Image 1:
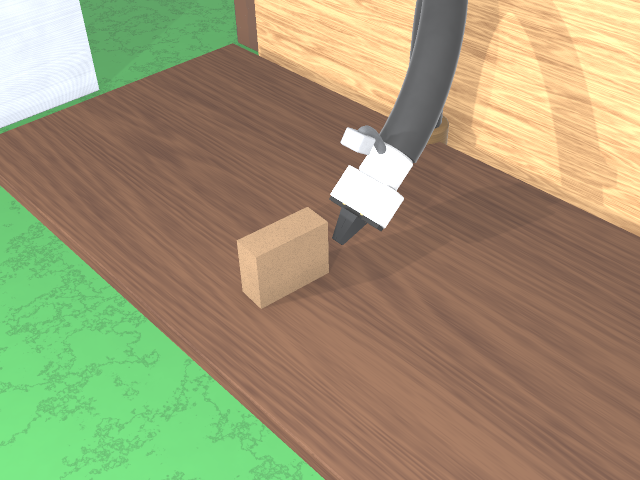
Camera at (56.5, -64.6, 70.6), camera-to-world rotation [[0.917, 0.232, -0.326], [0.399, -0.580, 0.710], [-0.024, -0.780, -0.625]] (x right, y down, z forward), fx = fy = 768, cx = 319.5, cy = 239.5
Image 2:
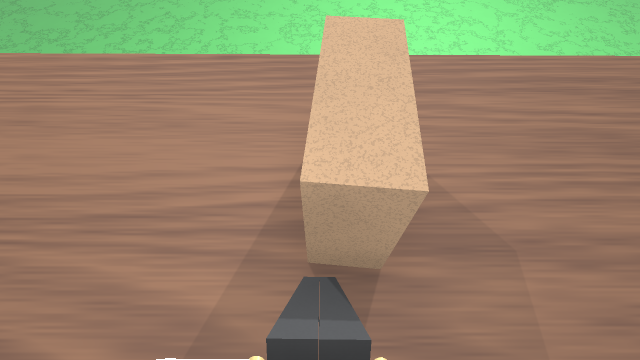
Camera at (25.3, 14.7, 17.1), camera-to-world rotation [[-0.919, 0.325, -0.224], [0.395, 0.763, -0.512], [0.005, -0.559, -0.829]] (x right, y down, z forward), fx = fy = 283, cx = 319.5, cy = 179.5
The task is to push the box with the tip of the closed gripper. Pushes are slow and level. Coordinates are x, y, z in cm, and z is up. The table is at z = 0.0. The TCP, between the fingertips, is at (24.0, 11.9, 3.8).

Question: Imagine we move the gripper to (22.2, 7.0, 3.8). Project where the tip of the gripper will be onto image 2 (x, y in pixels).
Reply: (315, 190)

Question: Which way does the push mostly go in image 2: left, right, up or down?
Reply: up

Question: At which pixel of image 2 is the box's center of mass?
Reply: (354, 145)

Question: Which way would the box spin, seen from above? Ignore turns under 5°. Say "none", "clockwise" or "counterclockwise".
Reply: clockwise
